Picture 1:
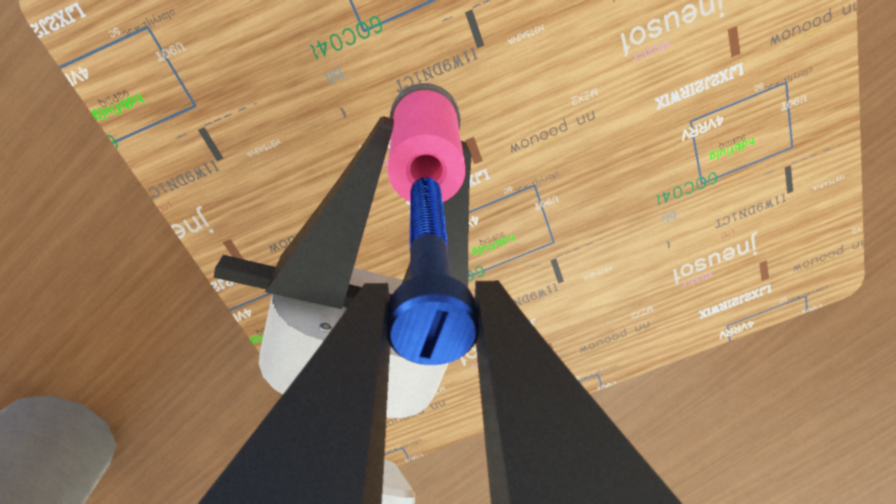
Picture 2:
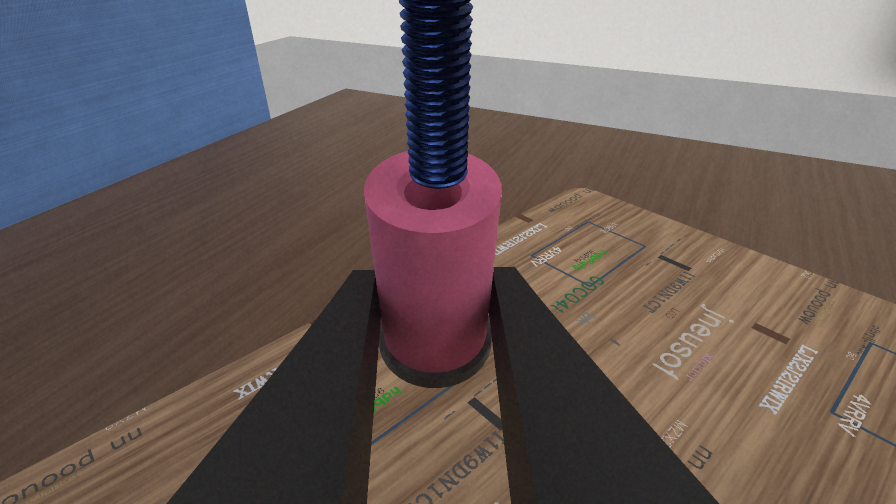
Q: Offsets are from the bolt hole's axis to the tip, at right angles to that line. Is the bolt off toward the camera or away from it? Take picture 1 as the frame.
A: away

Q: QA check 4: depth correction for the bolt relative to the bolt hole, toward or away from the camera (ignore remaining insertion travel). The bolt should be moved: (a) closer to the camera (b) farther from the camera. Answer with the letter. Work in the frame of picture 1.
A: a

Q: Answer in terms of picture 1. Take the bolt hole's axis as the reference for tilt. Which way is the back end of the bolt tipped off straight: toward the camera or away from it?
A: The back end is tipped toward the camera.

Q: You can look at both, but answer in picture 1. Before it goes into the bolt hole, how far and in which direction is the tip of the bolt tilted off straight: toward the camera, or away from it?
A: 3° away from the camera
